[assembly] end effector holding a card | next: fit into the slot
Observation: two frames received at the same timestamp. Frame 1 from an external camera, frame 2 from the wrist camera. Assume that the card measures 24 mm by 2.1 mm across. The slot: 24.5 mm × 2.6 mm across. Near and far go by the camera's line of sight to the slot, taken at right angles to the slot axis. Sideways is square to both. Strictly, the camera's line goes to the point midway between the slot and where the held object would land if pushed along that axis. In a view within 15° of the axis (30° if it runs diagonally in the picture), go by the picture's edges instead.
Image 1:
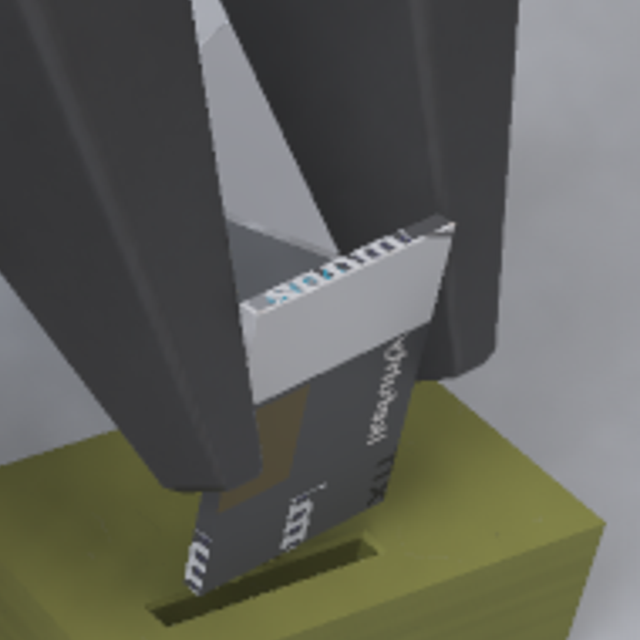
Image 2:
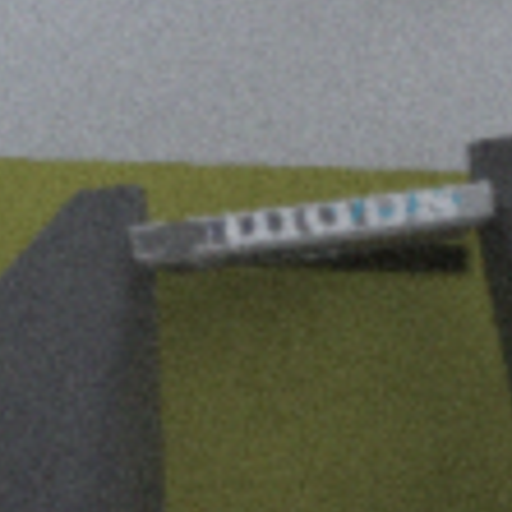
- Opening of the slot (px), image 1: [267, 577]
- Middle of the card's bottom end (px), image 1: [285, 543]
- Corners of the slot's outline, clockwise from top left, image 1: [151, 606], [362, 533], [380, 549], [167, 623]
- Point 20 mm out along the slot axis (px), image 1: [304, 412]
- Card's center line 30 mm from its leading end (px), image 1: [345, 280]
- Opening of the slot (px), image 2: [322, 254]
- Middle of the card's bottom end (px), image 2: [314, 244]
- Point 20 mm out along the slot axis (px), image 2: [322, 242]
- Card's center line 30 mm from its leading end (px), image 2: [311, 222]
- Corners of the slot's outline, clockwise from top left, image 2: [178, 235], [468, 243], [468, 274], [177, 265]
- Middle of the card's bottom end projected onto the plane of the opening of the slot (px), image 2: [315, 247]
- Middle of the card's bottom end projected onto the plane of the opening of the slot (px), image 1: [276, 579]
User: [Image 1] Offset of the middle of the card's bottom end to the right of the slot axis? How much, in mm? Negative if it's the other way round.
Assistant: 1
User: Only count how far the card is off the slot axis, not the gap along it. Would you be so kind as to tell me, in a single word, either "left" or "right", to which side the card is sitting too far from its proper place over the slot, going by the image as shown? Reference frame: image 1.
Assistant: right
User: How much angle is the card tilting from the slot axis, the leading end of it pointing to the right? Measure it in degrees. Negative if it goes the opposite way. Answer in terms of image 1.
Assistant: 0
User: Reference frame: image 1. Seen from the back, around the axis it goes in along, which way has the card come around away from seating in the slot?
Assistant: Counterclockwise
